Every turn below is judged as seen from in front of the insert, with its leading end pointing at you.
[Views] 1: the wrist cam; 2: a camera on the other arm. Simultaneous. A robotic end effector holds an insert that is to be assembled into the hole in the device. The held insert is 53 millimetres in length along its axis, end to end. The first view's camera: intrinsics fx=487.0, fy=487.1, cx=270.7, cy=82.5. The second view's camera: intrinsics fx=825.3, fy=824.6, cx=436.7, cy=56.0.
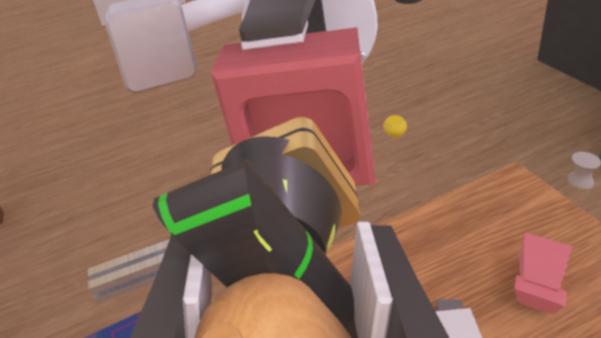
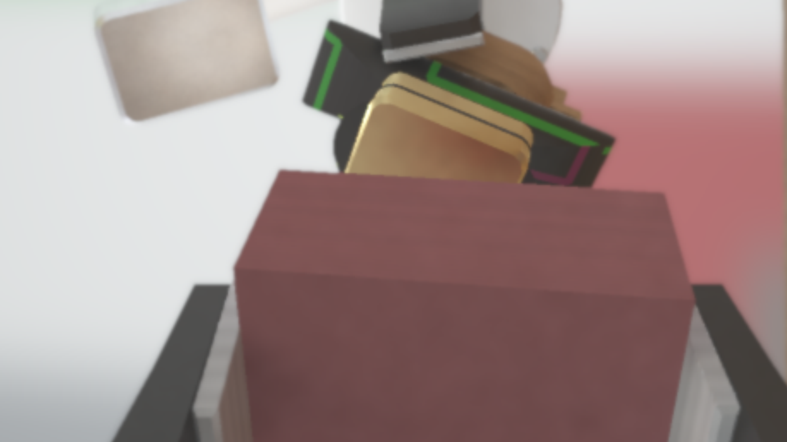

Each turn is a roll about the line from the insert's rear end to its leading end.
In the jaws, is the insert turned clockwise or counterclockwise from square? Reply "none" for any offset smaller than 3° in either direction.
clockwise
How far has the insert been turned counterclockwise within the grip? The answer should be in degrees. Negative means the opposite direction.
-32
